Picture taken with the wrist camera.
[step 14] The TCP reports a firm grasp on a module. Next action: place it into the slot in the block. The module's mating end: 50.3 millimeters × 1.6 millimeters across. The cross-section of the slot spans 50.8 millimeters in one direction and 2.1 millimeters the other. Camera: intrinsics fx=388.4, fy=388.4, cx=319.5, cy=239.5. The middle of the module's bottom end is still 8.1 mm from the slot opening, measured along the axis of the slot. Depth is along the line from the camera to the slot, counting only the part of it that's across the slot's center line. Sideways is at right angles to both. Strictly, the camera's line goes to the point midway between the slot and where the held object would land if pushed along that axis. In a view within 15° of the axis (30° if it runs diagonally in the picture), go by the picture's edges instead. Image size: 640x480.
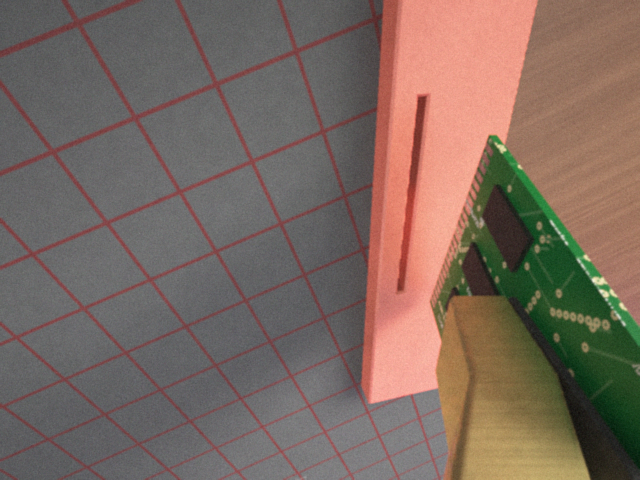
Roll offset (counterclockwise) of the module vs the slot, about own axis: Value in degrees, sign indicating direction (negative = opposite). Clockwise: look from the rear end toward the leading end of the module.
-0.6
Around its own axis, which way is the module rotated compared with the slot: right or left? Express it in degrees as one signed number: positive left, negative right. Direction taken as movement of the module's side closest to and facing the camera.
-0.6
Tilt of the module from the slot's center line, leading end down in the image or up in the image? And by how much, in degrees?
Up, 18.0°
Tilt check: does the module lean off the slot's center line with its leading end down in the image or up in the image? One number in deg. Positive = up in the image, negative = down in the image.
18.0
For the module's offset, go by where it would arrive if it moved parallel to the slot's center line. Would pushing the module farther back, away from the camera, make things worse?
Yes
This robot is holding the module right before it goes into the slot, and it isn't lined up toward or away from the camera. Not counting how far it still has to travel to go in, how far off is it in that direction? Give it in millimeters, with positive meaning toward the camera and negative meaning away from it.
-8.5 mm
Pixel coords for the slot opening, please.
[410, 207]
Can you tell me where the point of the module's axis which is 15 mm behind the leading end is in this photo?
[477, 283]
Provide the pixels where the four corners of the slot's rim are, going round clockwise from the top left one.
[418, 97], [428, 96], [404, 291], [397, 292]
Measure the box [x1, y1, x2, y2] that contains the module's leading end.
[429, 136, 495, 299]
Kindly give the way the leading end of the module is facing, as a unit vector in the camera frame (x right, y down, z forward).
[-0.03, -0.69, 0.73]
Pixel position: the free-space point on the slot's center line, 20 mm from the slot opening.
[455, 250]
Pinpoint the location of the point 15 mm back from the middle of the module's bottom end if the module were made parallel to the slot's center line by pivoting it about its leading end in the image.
[497, 268]
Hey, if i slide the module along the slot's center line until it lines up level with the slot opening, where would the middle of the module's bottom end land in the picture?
[438, 218]
